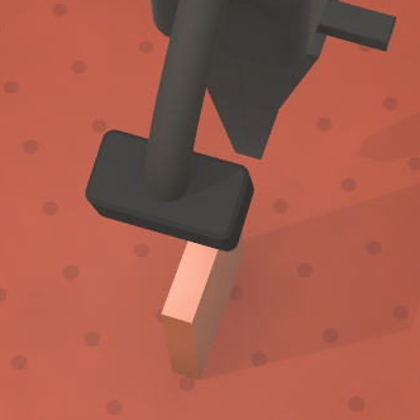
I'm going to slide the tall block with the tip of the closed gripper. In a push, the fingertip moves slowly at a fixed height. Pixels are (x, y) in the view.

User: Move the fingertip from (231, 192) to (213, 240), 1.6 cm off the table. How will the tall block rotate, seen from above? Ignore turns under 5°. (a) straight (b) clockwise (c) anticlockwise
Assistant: a
